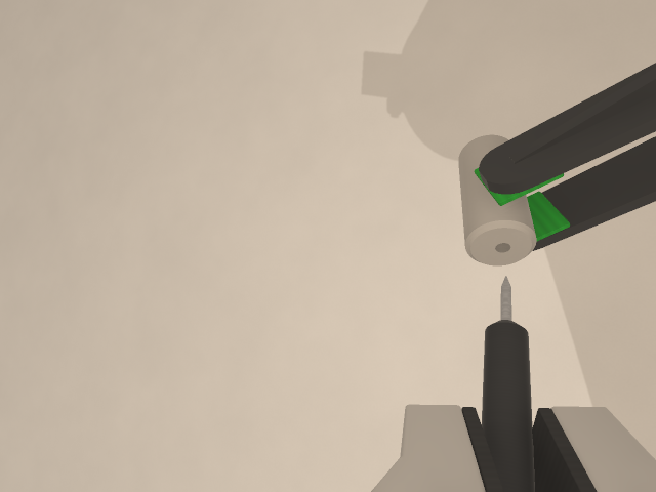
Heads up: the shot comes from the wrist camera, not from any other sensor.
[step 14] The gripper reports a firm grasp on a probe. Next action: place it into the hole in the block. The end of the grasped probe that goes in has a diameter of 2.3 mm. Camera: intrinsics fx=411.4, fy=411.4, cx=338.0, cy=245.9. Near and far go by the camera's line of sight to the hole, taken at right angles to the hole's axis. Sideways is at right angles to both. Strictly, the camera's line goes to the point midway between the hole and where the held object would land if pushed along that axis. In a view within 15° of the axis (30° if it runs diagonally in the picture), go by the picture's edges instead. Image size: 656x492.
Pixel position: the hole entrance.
(503, 247)
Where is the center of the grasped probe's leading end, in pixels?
(506, 276)
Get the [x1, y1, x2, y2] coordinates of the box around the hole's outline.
[495, 243, 510, 252]
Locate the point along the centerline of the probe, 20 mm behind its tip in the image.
(506, 348)
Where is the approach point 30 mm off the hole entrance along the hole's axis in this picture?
(520, 355)
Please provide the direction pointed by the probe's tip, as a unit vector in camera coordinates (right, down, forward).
[0.26, -0.72, 0.64]
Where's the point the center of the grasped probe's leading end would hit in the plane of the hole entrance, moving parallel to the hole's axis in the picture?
(502, 251)
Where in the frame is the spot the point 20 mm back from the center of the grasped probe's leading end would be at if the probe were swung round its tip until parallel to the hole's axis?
(517, 350)
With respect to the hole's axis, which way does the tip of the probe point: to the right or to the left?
right
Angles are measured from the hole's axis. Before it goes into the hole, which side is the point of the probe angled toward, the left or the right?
It's angled toward the right.
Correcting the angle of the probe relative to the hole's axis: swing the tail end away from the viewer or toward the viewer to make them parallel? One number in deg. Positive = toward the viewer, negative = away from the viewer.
-3
